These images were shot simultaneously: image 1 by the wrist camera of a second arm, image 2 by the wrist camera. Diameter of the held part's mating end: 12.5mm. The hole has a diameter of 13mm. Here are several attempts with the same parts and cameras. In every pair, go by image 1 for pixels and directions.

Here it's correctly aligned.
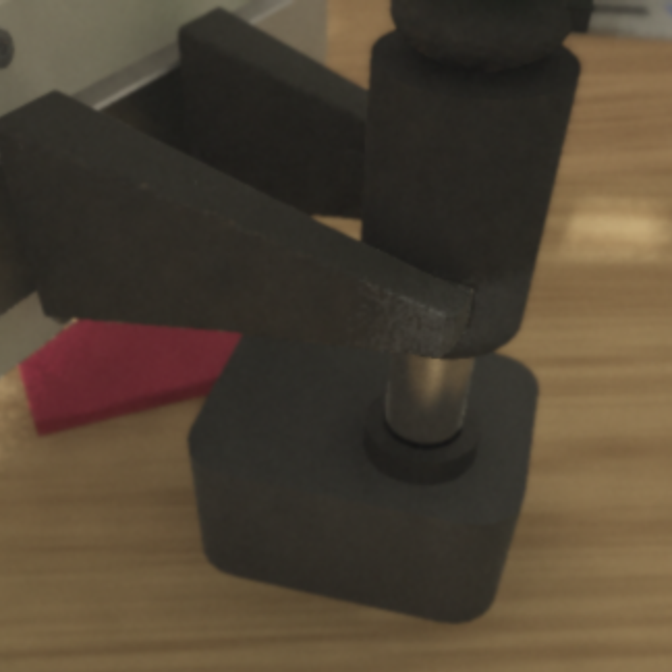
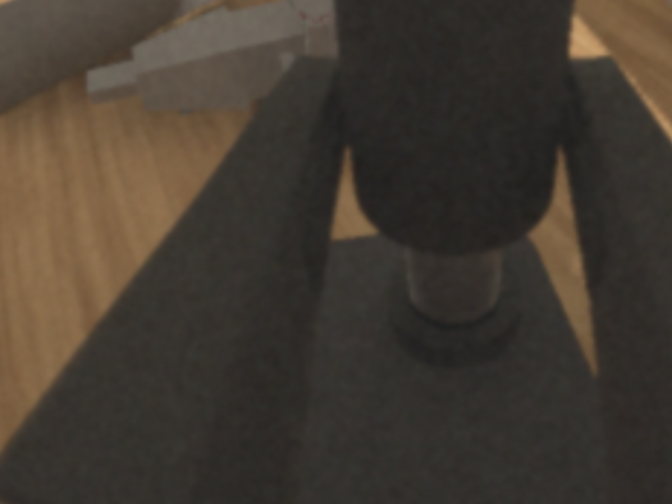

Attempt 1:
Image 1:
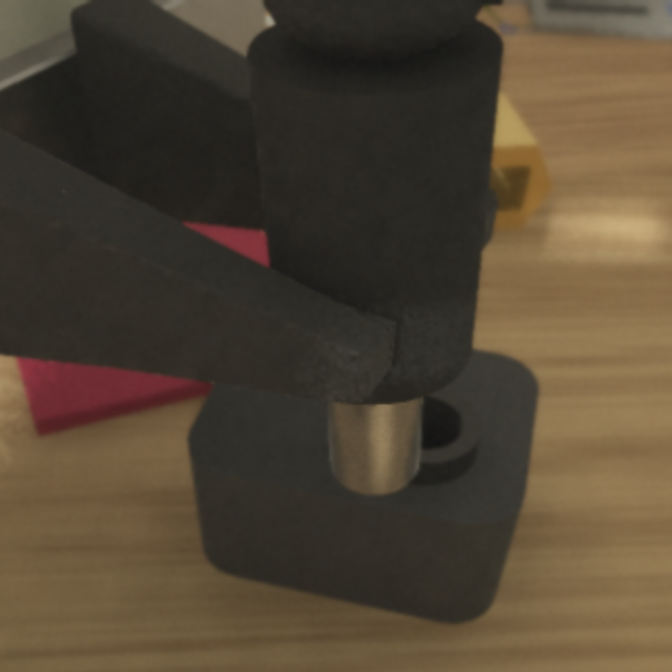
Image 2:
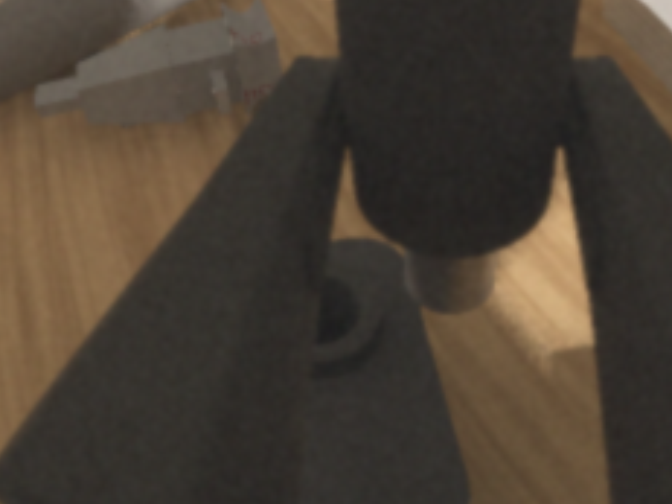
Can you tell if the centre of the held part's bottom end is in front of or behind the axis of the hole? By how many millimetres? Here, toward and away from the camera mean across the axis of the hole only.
In front, 18.6 mm
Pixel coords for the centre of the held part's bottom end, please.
[374, 464]
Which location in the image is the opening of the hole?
[423, 421]
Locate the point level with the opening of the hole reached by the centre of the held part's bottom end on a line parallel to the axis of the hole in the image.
[371, 500]

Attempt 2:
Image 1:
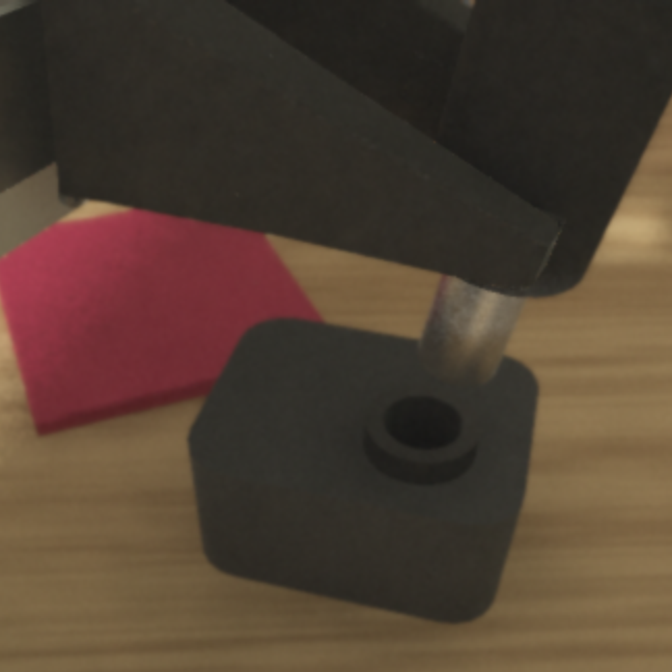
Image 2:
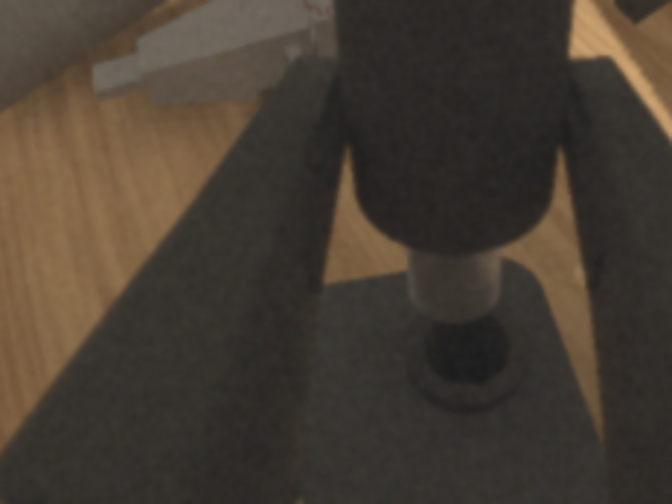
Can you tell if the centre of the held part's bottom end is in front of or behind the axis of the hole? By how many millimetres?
Behind, 1.1 mm
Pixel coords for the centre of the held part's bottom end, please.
[456, 359]
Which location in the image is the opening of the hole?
[423, 421]
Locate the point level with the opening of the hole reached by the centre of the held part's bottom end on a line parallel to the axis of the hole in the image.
[445, 420]

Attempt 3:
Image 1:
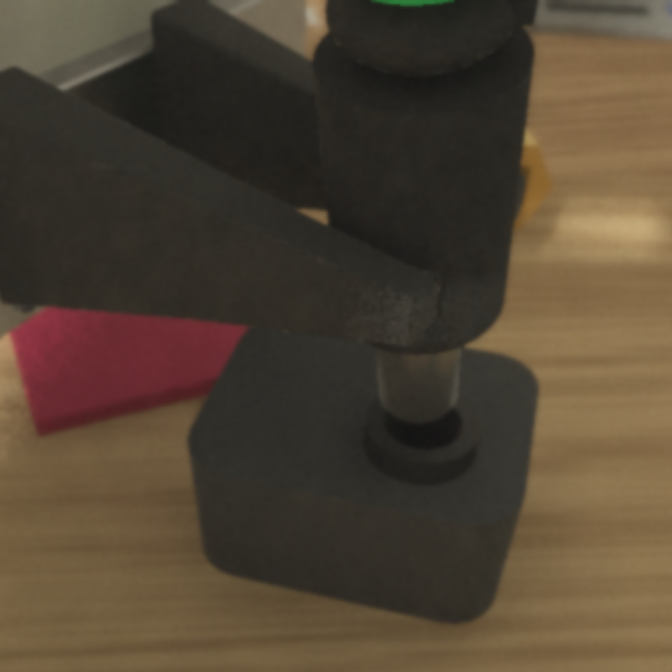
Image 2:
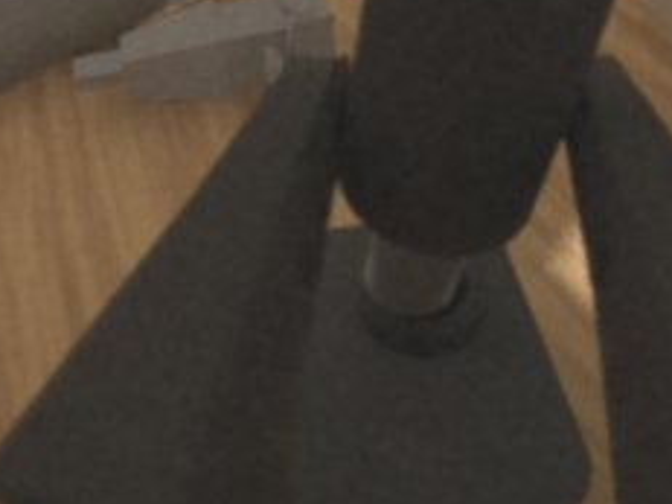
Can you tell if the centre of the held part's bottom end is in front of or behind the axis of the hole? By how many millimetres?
Behind, 2.4 mm
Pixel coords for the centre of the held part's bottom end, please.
[418, 394]
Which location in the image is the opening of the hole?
[423, 421]
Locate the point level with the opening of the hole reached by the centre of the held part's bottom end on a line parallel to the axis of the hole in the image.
[416, 411]

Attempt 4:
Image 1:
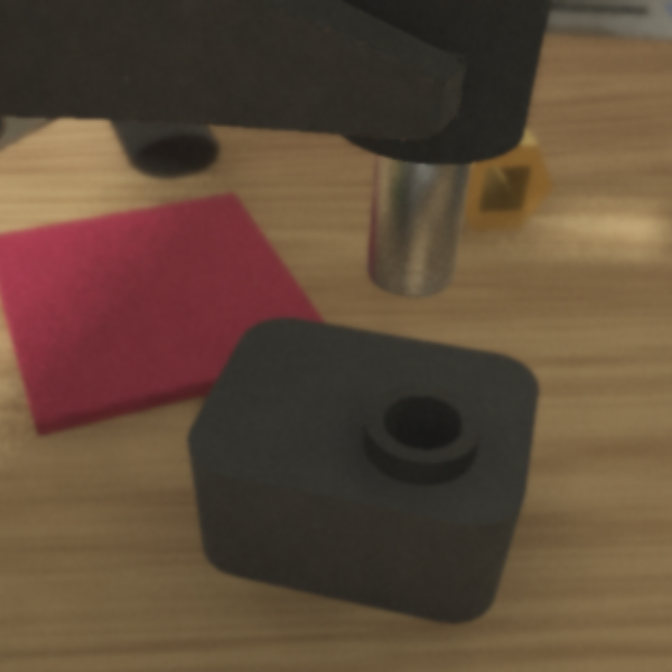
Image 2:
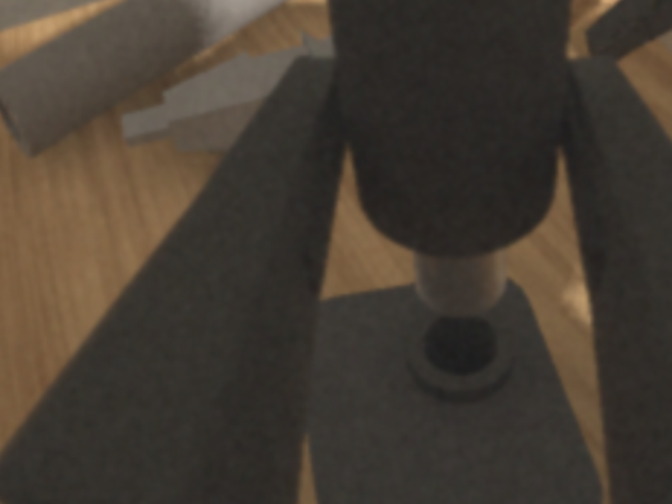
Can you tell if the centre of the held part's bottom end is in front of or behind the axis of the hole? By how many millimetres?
Behind, 1.9 mm
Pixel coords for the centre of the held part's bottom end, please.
[409, 274]
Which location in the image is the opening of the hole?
[423, 421]
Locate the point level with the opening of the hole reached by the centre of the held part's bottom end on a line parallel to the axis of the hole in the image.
[395, 410]

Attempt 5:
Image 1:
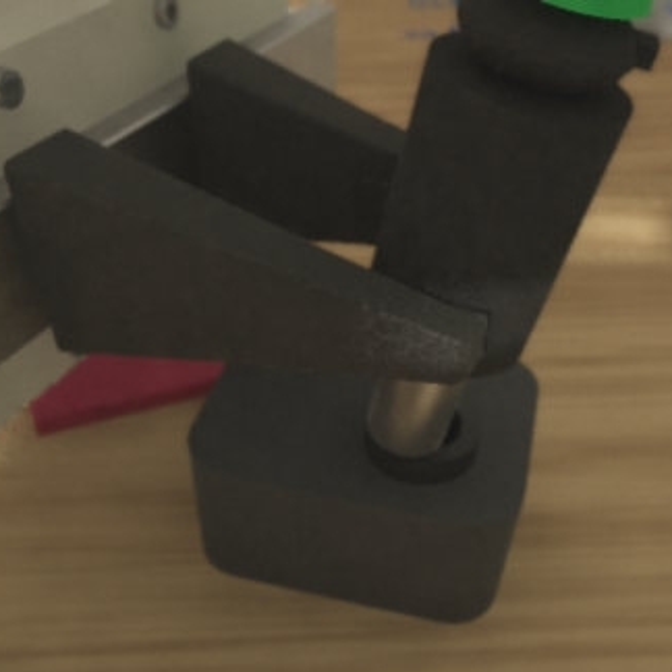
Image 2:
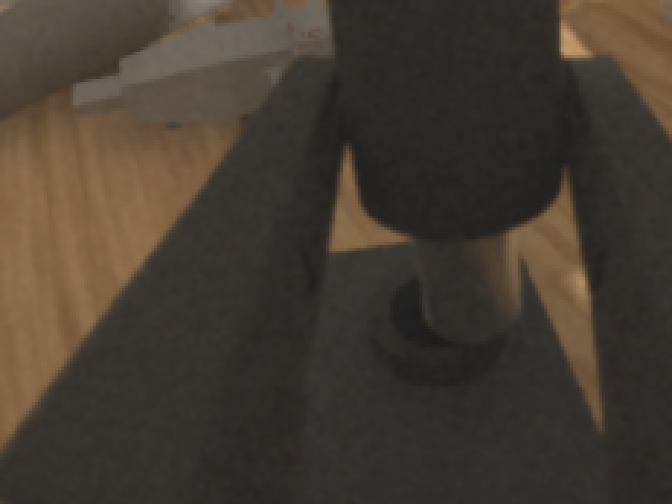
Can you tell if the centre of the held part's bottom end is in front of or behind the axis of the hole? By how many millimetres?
In front, 3.8 mm
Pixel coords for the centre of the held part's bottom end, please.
[404, 430]
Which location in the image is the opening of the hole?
[423, 421]
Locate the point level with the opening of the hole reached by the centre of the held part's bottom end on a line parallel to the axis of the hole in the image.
[403, 435]
